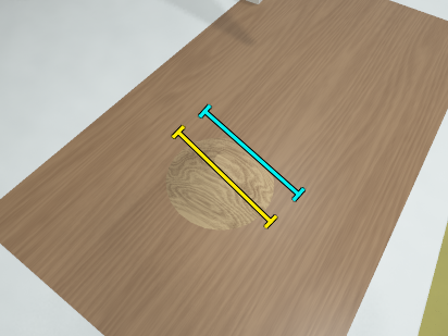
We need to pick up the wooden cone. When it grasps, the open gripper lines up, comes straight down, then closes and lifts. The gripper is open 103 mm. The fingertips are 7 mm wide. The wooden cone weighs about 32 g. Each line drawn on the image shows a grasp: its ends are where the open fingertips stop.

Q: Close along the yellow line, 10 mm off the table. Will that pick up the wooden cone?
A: No.
